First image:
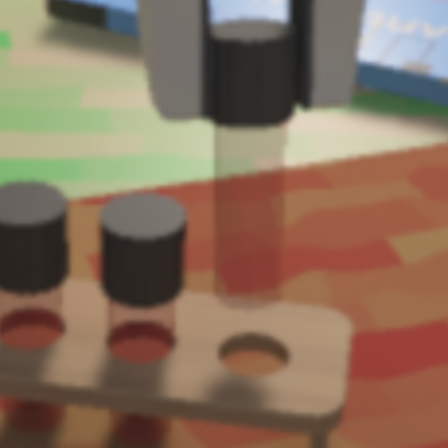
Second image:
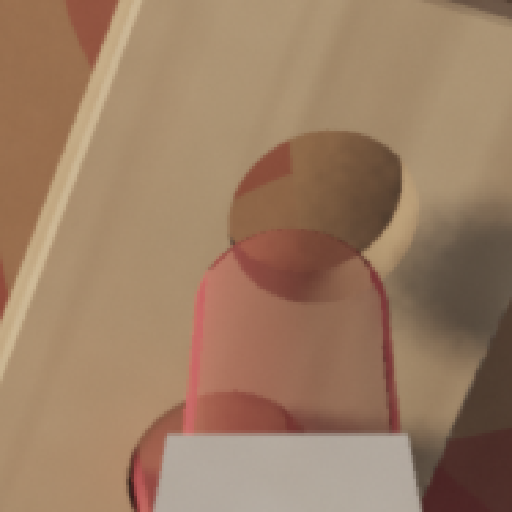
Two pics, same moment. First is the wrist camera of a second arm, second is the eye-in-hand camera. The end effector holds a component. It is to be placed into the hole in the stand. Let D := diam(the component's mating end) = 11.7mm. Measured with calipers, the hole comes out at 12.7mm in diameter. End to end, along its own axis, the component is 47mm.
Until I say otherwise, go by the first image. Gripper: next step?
Tilt the component's tail end 4° right and 10° closer to the camera, pivoting on its tip. Shift the component 1.6 mm right and 3.7 mm closer to the camera. Then guide it straight in.
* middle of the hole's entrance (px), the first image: (253, 354)
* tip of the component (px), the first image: (248, 297)
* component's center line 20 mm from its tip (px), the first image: (249, 188)
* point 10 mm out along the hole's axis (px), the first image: (257, 307)
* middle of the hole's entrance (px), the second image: (324, 218)
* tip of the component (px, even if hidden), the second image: (291, 305)
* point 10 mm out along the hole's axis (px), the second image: (357, 296)
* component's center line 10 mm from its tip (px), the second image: (292, 402)
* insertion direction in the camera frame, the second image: [-0.18, -0.30, 0.94]
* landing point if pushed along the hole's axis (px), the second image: (264, 230)
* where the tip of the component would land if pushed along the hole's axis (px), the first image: (245, 340)

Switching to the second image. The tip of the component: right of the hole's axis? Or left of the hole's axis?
left

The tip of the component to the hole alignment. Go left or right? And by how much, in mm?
3.9 mm right
